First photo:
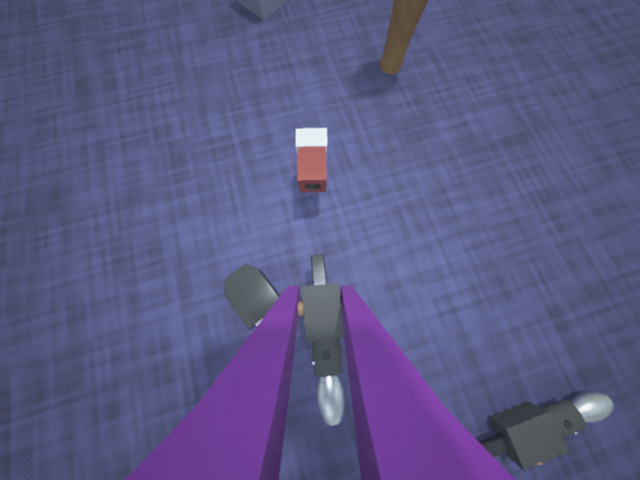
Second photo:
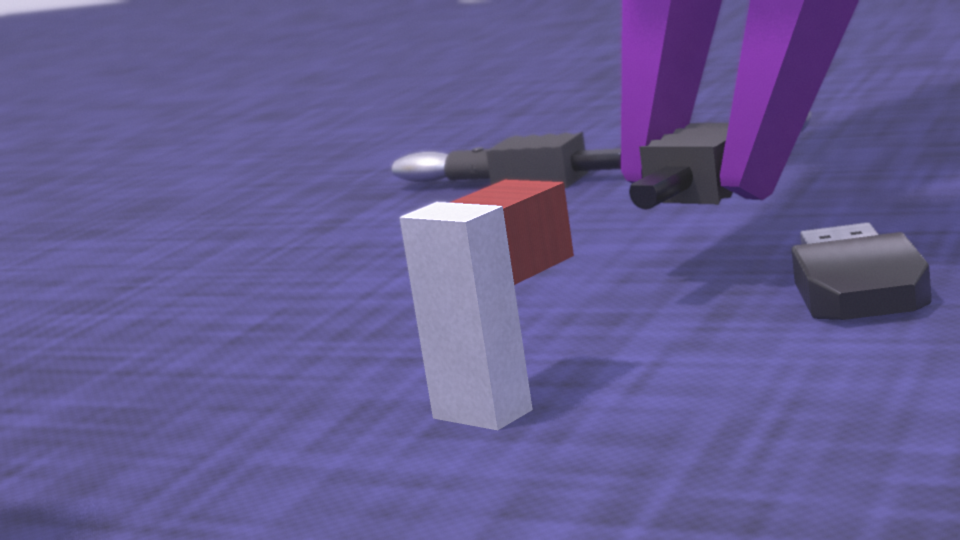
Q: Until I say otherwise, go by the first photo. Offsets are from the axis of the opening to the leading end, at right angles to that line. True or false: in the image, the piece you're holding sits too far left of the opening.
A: False
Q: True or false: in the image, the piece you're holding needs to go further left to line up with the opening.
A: True
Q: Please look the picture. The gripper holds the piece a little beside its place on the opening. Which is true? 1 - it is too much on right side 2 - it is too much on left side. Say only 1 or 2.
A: 1
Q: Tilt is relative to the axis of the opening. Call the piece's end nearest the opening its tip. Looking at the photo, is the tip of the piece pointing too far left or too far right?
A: It's pointing too far left.
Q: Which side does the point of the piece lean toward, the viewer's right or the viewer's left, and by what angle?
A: The viewer's left, 4°
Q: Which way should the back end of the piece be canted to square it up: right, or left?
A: It should be canted left.
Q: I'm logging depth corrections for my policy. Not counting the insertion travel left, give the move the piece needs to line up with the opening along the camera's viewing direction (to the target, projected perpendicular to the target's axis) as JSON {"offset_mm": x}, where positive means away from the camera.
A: {"offset_mm": -4}
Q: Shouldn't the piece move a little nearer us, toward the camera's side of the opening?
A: Yes
